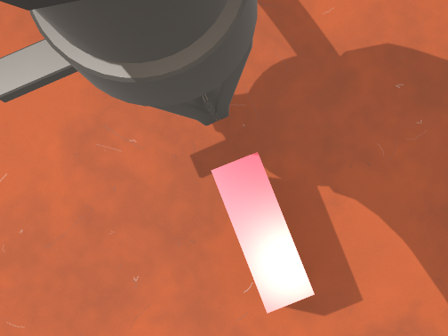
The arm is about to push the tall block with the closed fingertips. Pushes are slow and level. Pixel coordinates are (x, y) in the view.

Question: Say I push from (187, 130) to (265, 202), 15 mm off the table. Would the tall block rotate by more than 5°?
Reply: Yes
